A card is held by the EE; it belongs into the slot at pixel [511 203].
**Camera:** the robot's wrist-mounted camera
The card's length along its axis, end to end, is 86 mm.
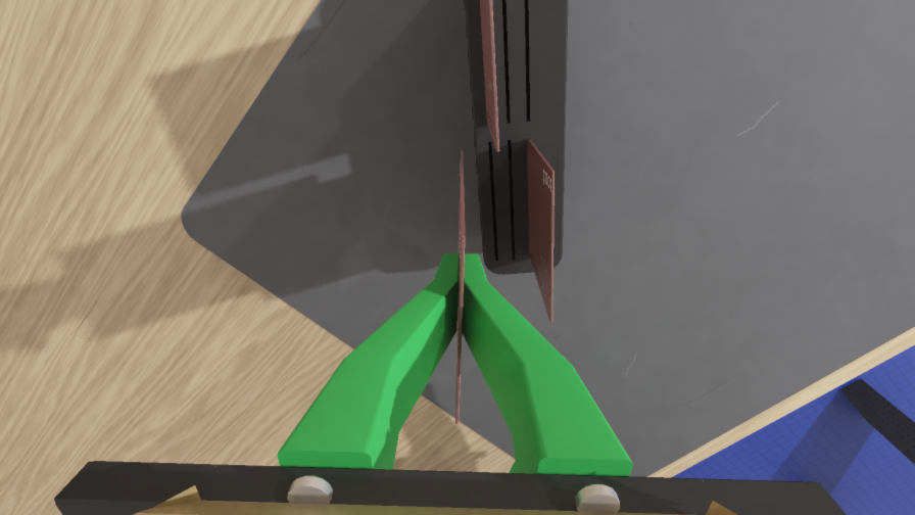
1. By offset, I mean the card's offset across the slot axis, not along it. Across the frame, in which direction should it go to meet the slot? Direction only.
right
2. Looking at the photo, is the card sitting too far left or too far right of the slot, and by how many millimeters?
Too far left, 22.6 mm
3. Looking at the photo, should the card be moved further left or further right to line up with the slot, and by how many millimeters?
Further right, 22.6 mm
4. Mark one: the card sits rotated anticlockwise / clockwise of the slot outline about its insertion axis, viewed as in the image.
clockwise
